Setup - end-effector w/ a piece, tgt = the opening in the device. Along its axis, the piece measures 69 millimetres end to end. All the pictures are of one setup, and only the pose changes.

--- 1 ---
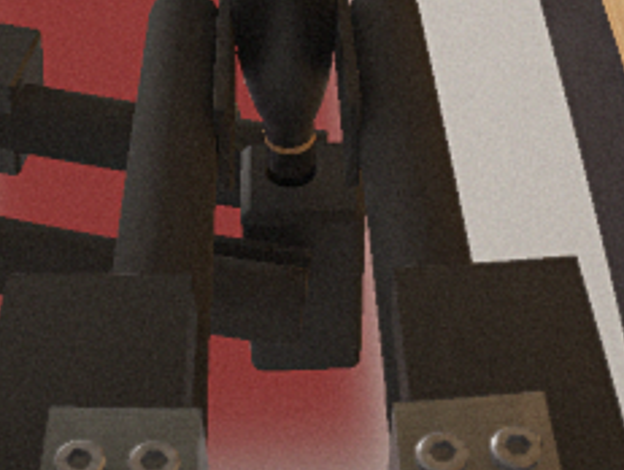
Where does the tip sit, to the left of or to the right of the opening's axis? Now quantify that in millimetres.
0 mm
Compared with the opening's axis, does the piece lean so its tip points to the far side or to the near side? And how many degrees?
8 deg to the far side
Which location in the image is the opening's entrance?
(290, 169)

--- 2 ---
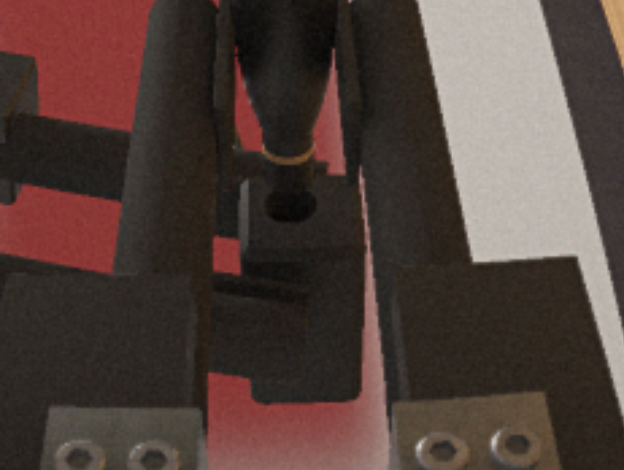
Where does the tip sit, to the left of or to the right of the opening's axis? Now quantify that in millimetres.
0 mm
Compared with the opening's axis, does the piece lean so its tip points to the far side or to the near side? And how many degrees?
0 deg
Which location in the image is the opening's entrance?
(290, 204)

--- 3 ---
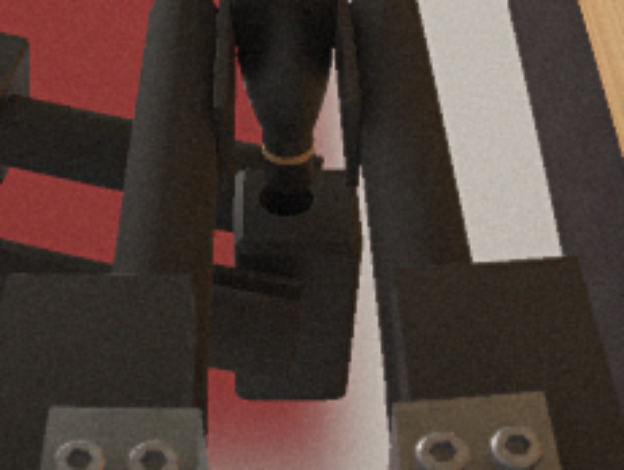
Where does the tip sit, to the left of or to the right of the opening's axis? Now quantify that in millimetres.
0 mm
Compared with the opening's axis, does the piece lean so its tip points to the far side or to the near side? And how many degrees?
0 deg
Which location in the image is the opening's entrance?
(286, 197)

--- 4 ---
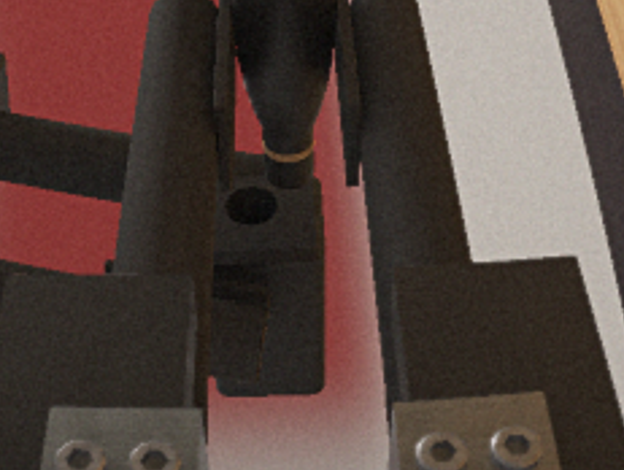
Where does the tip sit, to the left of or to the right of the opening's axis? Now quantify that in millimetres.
8 mm right
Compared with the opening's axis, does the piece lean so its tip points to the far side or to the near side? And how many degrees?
0 deg
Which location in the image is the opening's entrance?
(251, 205)

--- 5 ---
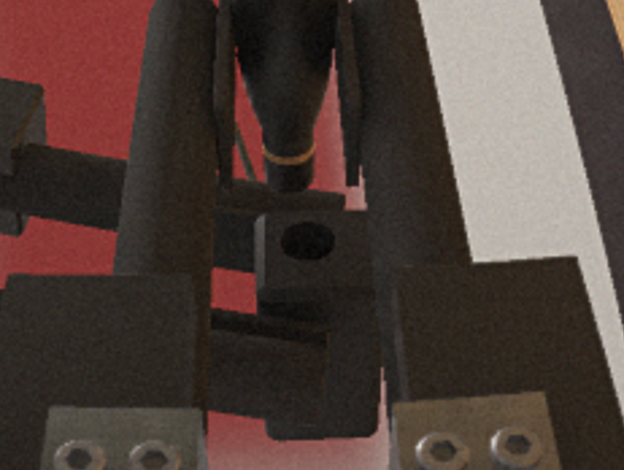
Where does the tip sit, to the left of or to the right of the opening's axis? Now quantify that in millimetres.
3 mm left
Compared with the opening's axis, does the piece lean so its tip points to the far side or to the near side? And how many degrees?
0 deg
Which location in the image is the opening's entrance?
(307, 241)

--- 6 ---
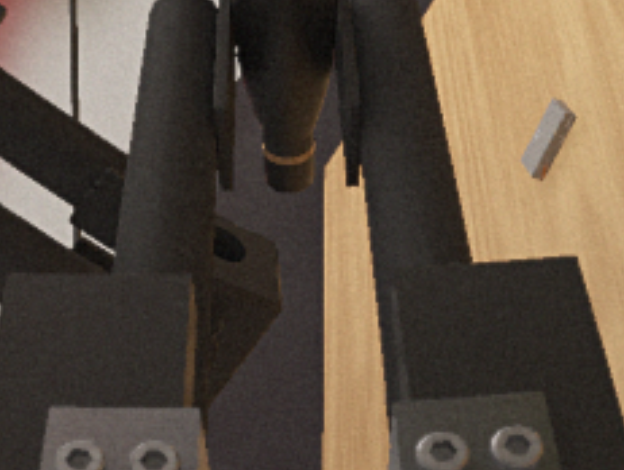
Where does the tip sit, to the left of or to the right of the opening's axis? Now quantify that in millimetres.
4 mm right
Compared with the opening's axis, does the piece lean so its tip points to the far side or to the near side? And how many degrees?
21 deg to the far side
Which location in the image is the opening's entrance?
(222, 243)

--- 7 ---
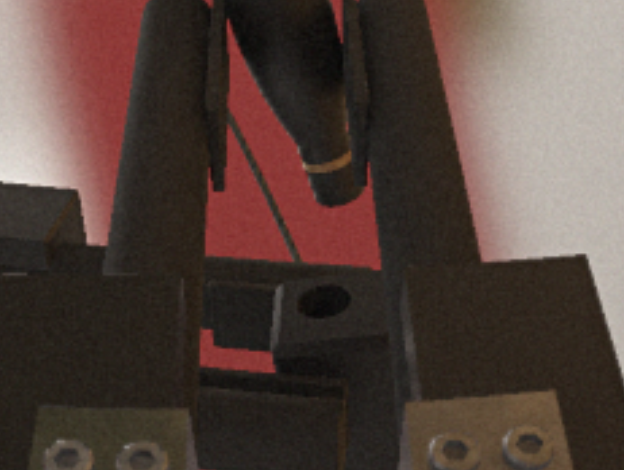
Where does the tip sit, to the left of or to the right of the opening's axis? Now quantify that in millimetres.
7 mm right
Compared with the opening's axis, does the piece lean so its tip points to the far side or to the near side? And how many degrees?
2 deg to the near side
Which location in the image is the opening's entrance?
(323, 301)
